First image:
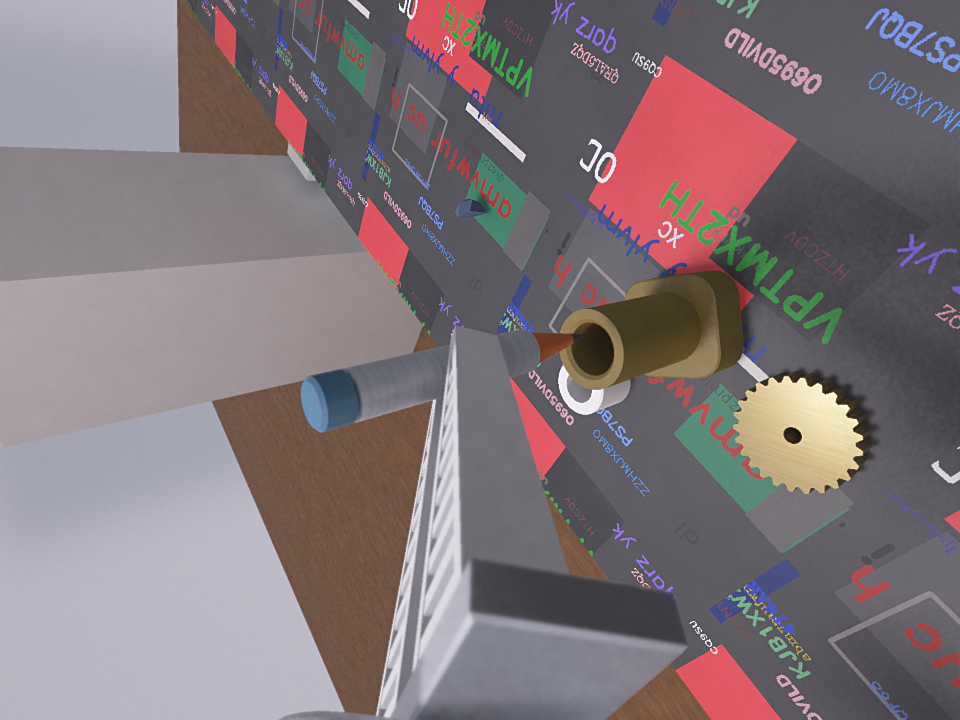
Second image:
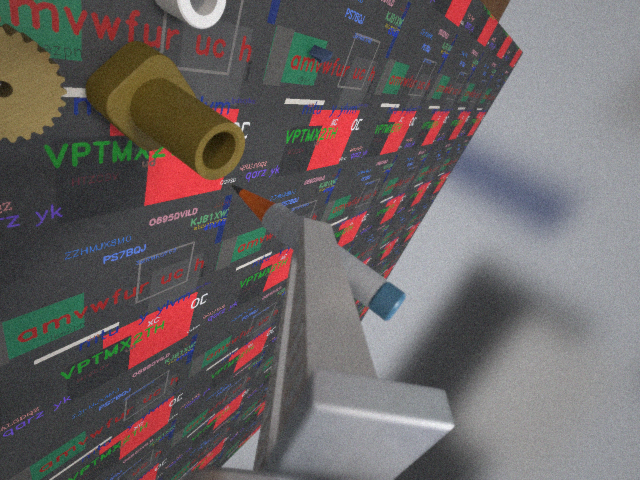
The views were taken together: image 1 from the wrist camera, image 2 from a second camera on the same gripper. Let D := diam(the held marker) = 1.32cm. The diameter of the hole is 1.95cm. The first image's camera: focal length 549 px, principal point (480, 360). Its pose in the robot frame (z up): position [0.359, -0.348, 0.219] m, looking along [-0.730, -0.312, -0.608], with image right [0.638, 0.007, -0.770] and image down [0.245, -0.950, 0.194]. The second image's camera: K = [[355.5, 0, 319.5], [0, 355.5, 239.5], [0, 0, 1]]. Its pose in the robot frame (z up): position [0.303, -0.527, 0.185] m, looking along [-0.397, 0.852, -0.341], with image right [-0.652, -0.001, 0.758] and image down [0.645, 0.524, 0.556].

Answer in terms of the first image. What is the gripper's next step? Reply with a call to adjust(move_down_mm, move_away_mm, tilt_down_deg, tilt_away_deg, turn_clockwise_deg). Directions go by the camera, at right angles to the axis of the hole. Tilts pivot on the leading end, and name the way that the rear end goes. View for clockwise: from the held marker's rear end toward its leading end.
adjust(5.2, 9.4, 0, 0, 0)
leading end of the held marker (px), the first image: (582, 336)
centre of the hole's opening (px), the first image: (589, 349)
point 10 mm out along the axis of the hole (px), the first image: (570, 355)
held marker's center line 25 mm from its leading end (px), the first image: (527, 349)
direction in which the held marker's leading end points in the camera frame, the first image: [0.77, -0.19, 0.61]
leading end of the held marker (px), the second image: (232, 185)
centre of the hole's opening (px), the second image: (221, 152)
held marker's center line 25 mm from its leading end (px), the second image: (270, 213)
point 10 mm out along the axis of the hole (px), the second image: (235, 162)
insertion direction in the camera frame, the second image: [-0.76, -0.56, 0.34]
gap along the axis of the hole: 12 mm
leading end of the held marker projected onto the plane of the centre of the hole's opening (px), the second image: (215, 172)
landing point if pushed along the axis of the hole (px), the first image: (605, 330)
